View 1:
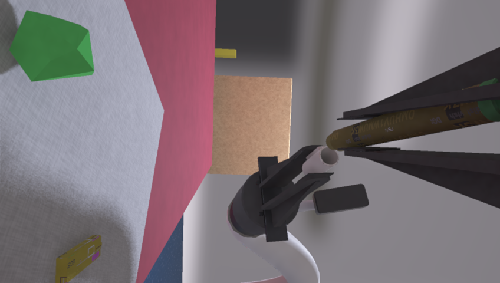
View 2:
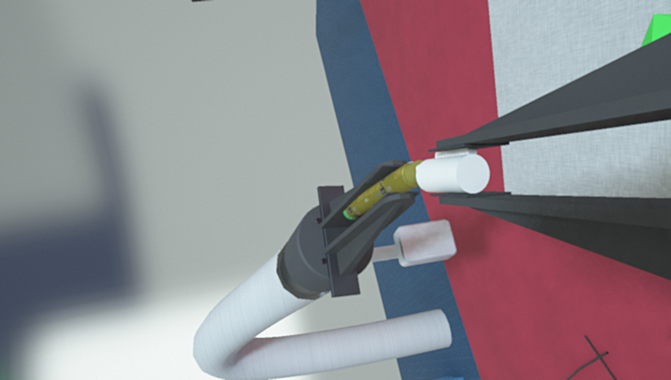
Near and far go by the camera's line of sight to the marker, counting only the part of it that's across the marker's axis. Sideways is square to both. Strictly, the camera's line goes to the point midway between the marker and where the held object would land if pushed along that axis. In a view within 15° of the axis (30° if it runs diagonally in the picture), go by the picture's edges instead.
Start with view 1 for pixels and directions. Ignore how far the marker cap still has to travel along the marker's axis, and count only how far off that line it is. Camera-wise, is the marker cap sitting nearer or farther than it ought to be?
farther
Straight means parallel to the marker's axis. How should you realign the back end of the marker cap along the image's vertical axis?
Tilt it up
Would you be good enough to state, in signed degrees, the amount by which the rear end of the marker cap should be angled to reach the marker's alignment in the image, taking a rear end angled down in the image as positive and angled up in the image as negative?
-14°
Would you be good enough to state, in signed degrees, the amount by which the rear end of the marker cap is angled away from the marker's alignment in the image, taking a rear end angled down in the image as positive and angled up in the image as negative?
+14°
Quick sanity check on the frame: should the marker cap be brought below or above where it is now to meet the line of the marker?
Above
